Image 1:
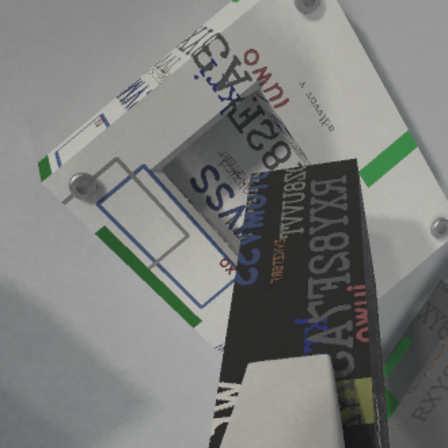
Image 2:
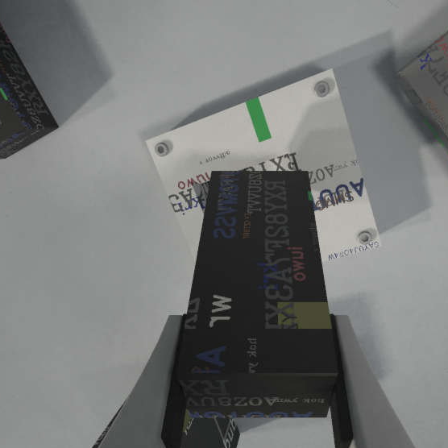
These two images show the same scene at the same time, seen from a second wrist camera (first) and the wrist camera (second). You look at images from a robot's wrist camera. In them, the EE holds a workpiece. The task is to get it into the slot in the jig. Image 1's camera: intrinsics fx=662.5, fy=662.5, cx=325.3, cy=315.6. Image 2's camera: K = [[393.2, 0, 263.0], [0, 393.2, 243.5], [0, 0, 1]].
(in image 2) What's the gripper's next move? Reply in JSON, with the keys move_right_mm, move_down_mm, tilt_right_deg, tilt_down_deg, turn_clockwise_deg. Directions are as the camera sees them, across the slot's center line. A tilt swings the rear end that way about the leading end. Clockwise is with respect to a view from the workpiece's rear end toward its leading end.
{"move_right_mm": -5.5, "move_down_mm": 5.8, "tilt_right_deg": -8, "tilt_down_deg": -26, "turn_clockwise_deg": -21}
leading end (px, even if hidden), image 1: (317, 232)
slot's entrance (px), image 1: (264, 197)
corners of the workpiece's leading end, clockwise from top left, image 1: (253, 174), (355, 159), (373, 282), (286, 293)
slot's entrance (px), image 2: (252, 202)
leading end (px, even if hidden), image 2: (260, 195)
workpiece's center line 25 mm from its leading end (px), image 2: (259, 241)
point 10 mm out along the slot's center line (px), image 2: (247, 207)
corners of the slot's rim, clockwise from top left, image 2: (197, 185), (287, 153), (308, 219), (220, 245)
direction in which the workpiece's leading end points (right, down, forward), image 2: [0.00, -0.69, 0.73]
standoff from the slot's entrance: 15 mm
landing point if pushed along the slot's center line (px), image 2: (265, 188)
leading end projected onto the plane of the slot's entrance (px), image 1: (293, 209)
